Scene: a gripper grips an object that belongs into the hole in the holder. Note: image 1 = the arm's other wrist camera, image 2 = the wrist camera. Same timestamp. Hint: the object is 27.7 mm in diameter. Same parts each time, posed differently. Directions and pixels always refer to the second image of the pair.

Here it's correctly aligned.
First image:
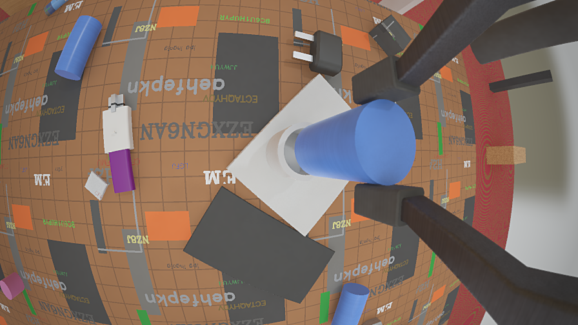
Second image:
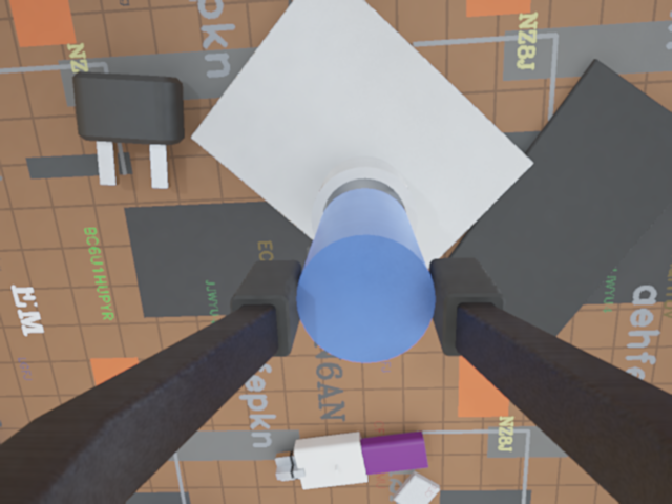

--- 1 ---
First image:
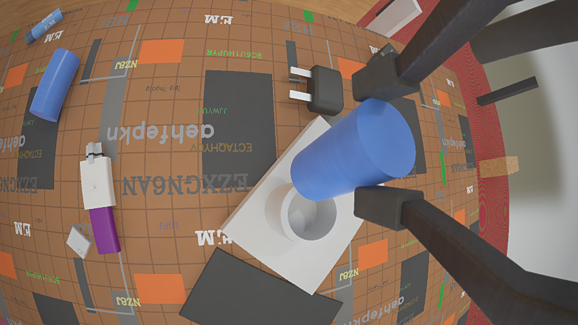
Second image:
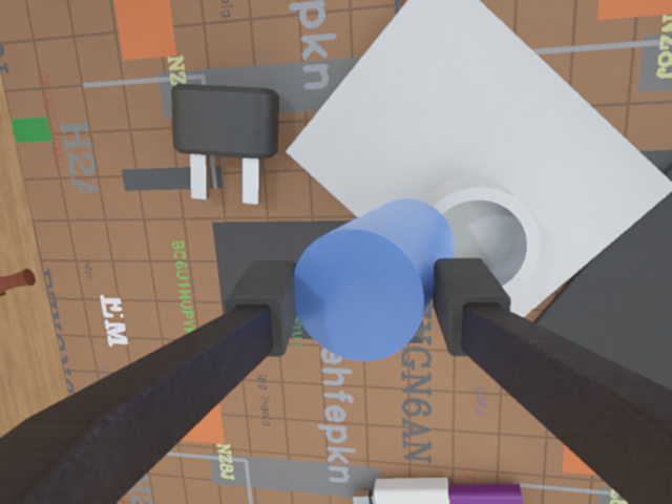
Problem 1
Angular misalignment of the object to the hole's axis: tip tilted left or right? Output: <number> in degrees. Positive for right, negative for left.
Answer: 8
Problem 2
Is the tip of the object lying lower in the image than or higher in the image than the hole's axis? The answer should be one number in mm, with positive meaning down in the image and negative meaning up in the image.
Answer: -0.4
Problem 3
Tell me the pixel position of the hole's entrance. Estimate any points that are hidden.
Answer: (476, 247)
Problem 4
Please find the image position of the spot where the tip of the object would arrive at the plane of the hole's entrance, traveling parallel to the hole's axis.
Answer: (407, 242)

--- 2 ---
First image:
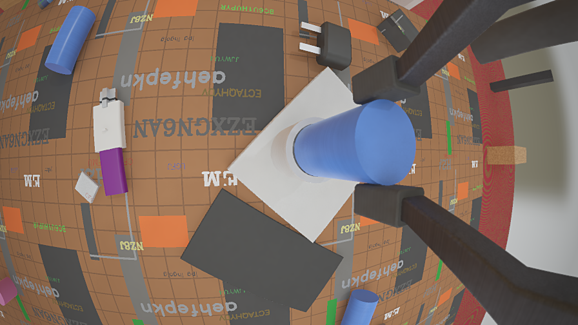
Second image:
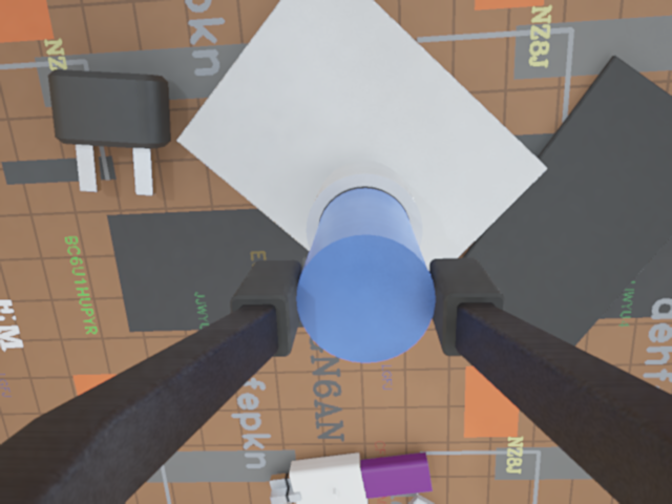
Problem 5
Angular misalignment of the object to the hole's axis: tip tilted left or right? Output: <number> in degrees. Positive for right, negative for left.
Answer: 0
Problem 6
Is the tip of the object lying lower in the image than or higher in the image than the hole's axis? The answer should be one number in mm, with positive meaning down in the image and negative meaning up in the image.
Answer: 0.1
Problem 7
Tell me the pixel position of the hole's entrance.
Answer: (364, 232)
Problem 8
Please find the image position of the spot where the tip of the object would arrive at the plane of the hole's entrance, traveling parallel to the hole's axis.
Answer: (364, 232)
